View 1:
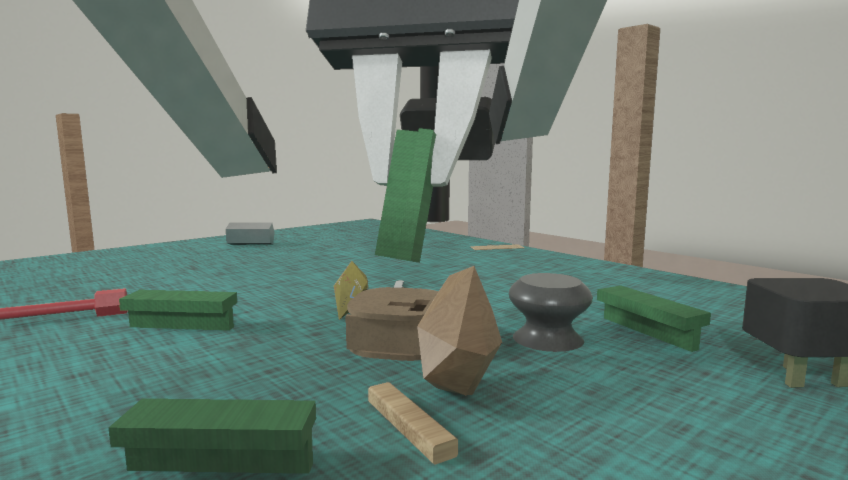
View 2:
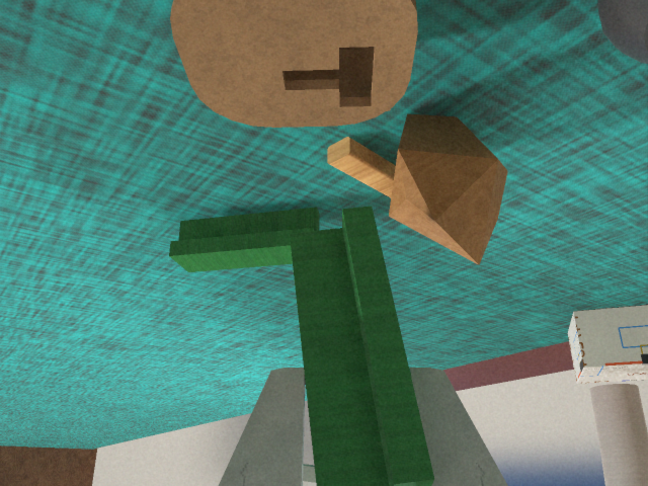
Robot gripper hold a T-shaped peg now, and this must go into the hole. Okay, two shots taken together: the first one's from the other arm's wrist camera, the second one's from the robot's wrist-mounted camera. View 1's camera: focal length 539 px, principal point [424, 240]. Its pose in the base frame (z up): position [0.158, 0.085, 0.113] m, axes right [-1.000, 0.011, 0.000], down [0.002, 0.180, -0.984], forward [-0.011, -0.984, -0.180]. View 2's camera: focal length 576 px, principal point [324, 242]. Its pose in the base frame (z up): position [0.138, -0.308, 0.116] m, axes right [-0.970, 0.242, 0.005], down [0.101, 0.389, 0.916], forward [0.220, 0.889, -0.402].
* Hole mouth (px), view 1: [407, 304]
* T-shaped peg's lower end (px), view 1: [395, 258]
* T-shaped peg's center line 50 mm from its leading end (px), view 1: [412, 160]
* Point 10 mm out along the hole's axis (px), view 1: [407, 286]
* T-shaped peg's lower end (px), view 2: [330, 236]
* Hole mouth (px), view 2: [328, 79]
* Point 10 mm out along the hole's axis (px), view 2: [328, 114]
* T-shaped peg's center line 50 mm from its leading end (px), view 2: [361, 429]
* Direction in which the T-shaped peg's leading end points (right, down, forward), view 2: [-0.12, -0.78, 0.61]
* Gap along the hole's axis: 31 mm
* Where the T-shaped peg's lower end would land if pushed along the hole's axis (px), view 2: [329, 135]
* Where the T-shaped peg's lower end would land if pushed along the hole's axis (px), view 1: [396, 317]

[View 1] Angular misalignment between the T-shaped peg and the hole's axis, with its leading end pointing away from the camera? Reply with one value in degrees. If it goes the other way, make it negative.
-12

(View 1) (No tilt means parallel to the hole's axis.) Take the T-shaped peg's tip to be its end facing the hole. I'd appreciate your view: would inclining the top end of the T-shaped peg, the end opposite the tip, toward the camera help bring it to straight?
Yes

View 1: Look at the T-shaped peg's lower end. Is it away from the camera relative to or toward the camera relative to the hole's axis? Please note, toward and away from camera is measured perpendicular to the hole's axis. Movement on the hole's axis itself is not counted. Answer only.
Toward

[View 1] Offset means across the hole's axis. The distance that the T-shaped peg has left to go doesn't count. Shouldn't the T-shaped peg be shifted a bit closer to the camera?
No

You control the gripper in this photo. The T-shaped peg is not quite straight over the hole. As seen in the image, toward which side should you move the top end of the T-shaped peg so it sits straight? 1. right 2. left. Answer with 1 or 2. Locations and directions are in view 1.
2

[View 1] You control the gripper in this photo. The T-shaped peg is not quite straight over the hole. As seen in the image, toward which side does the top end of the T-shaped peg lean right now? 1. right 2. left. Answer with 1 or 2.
1
